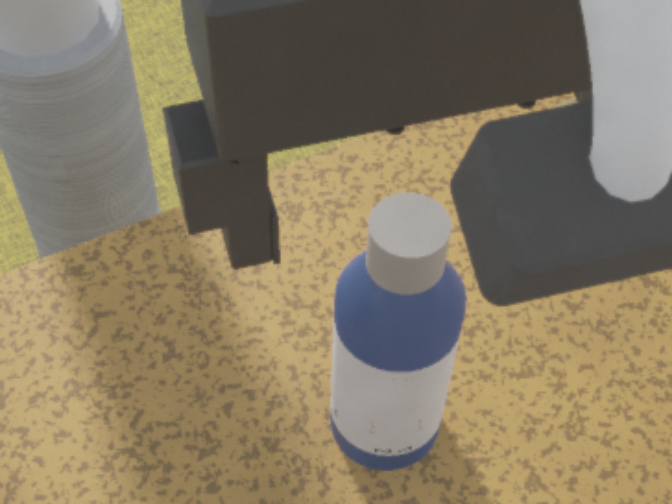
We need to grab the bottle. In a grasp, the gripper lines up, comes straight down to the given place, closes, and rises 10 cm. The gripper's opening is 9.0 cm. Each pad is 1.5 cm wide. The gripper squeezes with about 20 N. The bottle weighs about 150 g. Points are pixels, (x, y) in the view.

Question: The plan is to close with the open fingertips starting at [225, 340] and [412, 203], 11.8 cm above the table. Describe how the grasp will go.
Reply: A finger catches its edge, and pushes it aside.
